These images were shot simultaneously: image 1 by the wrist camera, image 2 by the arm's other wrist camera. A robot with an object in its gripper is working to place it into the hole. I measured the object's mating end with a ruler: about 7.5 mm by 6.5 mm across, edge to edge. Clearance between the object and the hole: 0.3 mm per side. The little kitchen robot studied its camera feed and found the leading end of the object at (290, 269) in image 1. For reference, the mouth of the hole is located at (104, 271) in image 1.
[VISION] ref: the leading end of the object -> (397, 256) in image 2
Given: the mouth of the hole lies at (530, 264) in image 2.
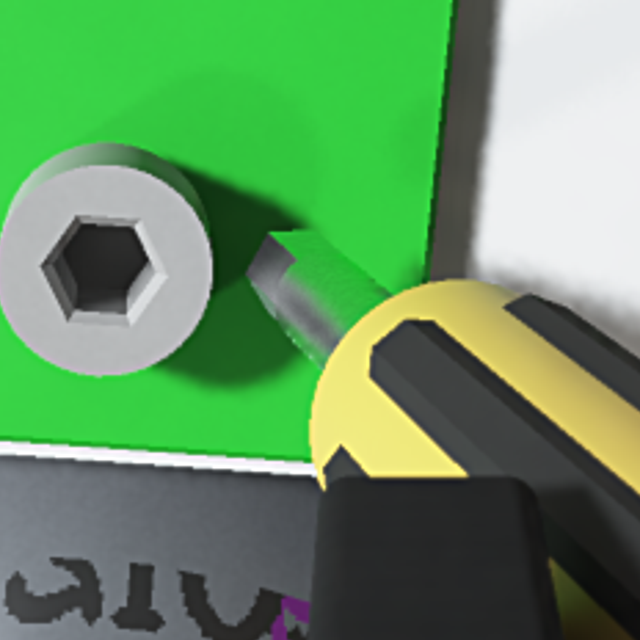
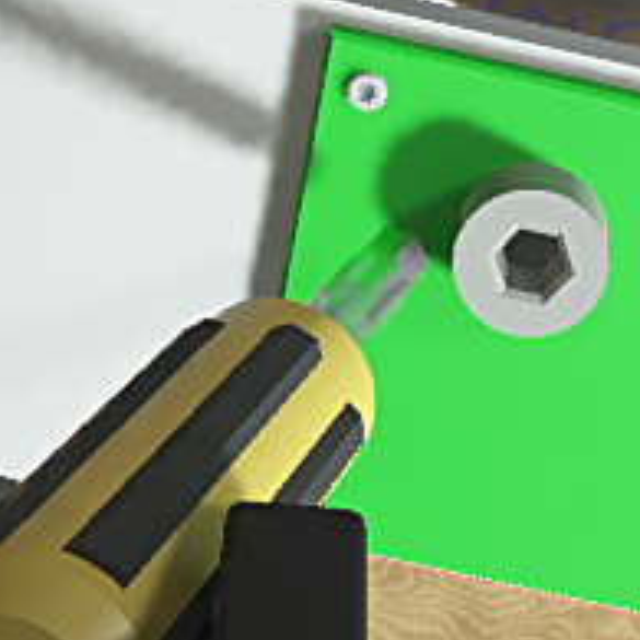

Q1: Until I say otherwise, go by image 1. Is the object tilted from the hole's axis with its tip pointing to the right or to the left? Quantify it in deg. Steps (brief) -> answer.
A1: Tip at (290, 269)
50 mm back along its center line: (490, 458)
If it were straight, that would be at (330, 457)
The difference has a component of 161.3 px to the right
At about 16.4 px/mm, that's 161.3 / 16.4 = 9.8 mm
Its tail end leans asin(9.8 / 50) = 11° that way, so its tip points to the left
Answer: Left, 11°
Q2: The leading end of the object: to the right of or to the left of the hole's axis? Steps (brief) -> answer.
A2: Tip at (290, 269), hole at (104, 271)
Gap along the axis ≈ 1.9 mm
Pushed straight in, it lands at (289, 264)
Its miss has a component of 185.2 px to the right
Scale that way ≈ 12.54 px/mm
Offset = 185.2 / 12.54 = 14.8 mm
Answer: Right
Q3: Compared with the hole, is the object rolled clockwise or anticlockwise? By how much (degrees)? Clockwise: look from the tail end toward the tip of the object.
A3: Anticlockwise, 6°
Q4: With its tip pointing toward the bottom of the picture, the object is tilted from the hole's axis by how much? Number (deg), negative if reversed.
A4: -1
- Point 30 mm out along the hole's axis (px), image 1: (94, 371)
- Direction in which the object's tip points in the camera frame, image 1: [-0.29, -0.16, 0.94]
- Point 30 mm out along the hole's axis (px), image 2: (525, 370)
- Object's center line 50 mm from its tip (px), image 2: (251, 424)
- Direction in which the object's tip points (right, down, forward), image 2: [0.27, -0.44, 0.86]
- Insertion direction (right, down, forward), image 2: [0.08, -0.49, 0.87]
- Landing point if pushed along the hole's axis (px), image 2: (399, 250)
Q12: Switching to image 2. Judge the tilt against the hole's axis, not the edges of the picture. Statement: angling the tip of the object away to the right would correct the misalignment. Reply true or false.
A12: false
